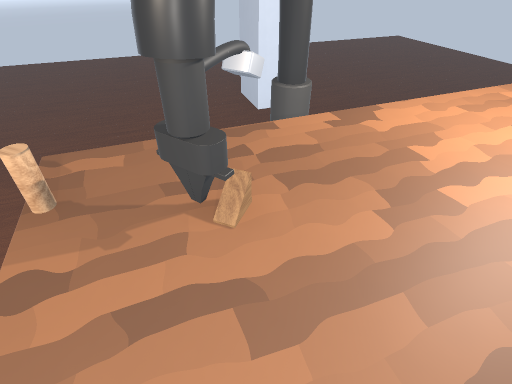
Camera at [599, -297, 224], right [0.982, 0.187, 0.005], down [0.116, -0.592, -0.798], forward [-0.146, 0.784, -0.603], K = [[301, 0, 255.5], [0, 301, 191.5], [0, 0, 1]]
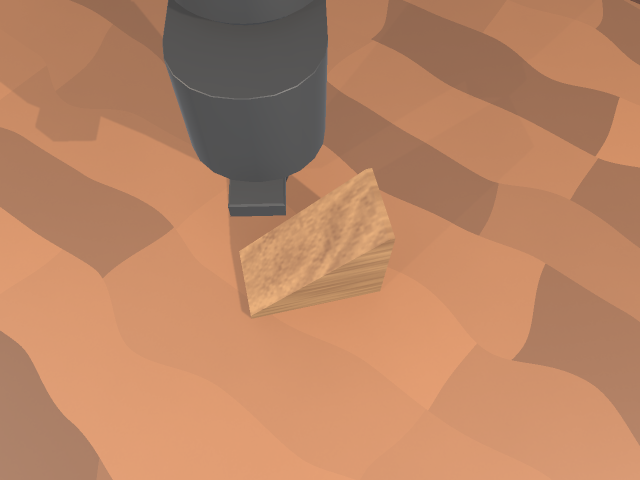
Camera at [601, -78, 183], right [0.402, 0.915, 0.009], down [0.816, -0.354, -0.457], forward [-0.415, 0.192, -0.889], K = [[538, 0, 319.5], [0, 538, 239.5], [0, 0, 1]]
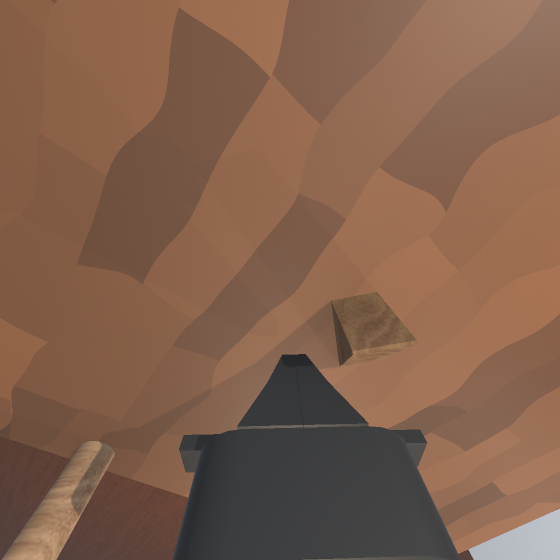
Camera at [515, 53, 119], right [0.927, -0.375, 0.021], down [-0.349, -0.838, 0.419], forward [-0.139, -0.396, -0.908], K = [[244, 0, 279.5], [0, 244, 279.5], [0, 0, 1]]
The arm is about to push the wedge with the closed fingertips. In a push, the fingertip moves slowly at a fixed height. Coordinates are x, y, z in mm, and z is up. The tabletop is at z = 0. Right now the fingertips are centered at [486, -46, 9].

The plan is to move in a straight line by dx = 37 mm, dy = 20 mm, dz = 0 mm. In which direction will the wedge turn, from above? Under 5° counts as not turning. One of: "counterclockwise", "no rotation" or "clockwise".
clockwise

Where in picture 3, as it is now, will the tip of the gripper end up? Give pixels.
[344, 312]
